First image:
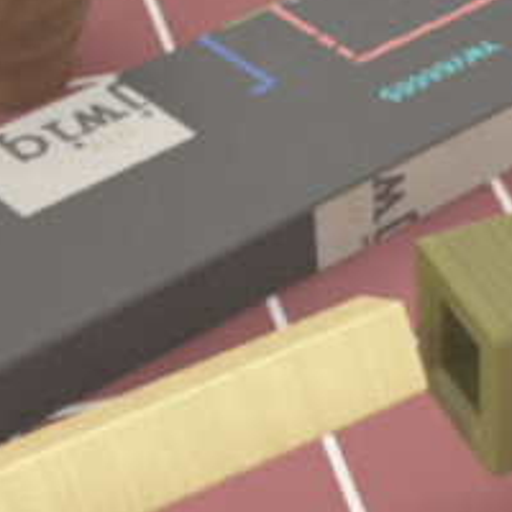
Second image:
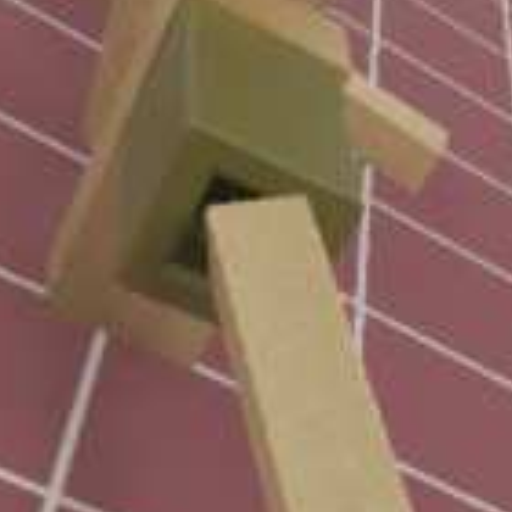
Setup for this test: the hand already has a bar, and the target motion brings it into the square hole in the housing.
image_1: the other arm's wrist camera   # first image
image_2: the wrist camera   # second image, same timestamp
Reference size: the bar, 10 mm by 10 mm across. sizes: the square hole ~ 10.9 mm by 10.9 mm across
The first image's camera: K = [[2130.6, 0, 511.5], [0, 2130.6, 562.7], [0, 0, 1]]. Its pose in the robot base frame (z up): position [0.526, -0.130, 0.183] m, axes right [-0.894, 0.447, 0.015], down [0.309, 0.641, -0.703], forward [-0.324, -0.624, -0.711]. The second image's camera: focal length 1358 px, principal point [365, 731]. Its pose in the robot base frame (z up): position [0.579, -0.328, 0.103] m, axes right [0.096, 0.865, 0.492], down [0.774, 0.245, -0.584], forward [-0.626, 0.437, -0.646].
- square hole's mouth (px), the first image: [453, 360]
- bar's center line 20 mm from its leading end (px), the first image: [228, 414]
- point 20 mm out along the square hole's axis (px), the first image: [281, 413]

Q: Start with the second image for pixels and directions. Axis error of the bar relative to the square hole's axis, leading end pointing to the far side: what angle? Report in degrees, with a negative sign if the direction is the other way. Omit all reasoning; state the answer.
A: -4.5

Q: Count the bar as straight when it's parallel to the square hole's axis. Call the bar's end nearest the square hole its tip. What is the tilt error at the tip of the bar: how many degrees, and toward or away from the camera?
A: 4.5° toward the camera
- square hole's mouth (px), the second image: [239, 246]
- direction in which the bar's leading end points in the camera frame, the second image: [-0.22, -0.80, 0.55]

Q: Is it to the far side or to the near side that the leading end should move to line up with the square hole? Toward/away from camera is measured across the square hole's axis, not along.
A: far side

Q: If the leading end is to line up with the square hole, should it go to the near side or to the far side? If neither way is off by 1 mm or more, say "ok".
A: far side
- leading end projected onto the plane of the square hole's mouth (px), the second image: [255, 209]
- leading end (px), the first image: [393, 343]

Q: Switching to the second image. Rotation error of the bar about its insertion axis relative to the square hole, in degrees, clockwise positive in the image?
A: -29.4

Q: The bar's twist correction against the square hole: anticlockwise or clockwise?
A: The twist correction is clockwise.
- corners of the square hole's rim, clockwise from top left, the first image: [431, 291], [475, 350], [475, 428], [432, 369]
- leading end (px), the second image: [258, 245]
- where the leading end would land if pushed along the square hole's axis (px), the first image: [451, 325]
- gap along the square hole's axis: 6.8 mm
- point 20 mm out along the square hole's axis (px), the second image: [248, 362]
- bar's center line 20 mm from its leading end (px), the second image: [298, 379]

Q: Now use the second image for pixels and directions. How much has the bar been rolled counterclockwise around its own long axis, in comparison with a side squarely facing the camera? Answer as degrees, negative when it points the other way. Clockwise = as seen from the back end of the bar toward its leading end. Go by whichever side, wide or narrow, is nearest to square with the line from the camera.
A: -11.2

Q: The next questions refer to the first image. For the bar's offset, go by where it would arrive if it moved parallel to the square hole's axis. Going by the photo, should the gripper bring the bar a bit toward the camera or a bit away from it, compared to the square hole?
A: A bit away from the camera, 2.7 mm.

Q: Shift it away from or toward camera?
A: Away
